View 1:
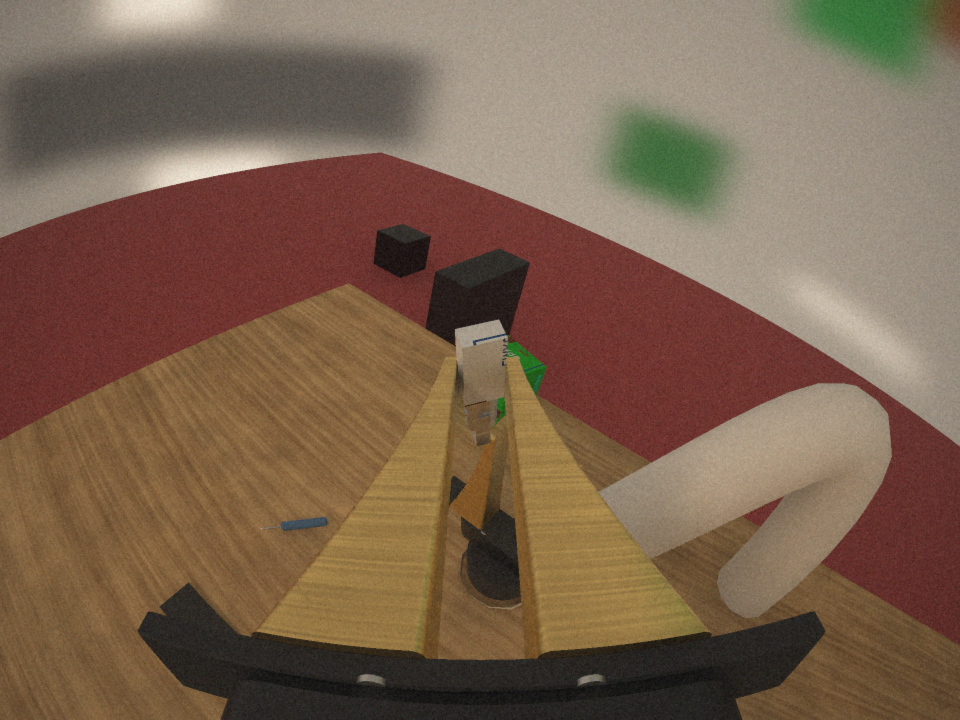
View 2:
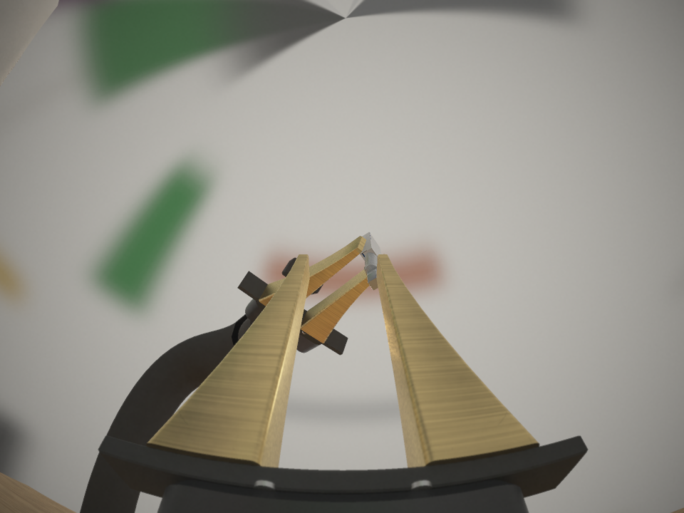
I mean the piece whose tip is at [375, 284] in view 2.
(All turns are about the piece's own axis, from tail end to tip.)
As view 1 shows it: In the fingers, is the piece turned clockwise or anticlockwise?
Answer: anticlockwise
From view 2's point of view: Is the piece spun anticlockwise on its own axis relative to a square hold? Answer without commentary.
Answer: no
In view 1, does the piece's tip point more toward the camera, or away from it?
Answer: away
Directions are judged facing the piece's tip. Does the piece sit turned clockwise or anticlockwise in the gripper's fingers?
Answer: clockwise
